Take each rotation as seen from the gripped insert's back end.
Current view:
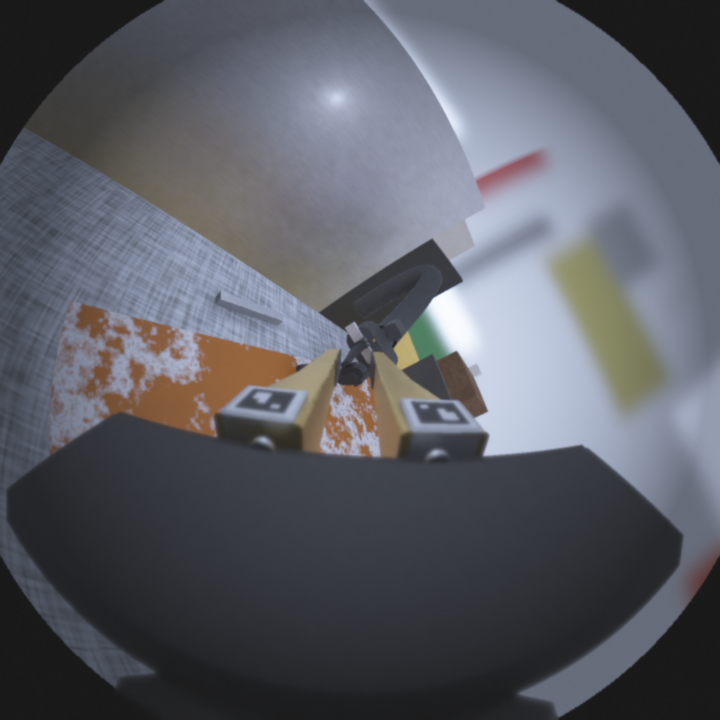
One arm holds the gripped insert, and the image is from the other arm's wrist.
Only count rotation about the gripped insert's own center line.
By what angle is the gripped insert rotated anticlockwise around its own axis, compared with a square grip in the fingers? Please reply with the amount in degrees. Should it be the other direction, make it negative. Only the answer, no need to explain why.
15
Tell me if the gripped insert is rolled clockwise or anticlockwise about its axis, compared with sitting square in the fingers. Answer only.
Anticlockwise
